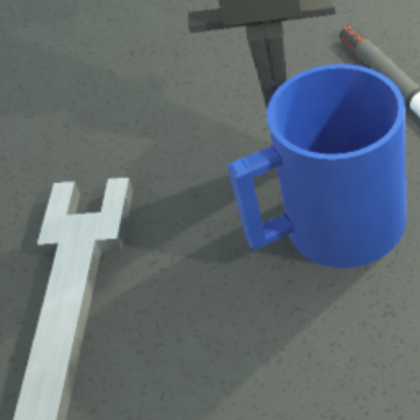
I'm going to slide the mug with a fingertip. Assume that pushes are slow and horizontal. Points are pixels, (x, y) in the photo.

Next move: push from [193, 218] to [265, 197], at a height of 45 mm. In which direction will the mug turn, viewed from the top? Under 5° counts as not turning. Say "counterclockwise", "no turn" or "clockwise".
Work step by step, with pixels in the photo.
In the photo, it goes mostly right.
The center of mass is at [333, 179].
The push's line passes through the center of mass.
Pushing right, through the center of mass, slides it with almost no turn.
Answer: no turn
